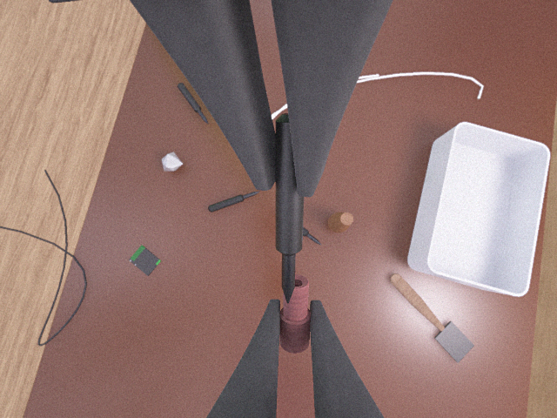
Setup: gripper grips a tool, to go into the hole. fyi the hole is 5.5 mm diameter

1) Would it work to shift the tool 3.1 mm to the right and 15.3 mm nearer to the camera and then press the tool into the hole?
No. That move goes the wrong way. Shift the tool 3.1 mm to the right and 15.3 mm further from the camera. Then slide it straight in.

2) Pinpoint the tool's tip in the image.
(287, 302)

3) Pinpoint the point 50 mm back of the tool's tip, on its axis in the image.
(290, 175)

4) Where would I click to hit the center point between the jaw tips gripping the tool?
(290, 181)

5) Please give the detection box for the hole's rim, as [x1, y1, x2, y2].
[289, 277, 302, 285]

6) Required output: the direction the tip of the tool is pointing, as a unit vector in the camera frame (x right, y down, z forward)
[-0.01, 0.93, 0.37]

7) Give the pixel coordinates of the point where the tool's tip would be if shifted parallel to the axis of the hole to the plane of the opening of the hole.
(287, 304)
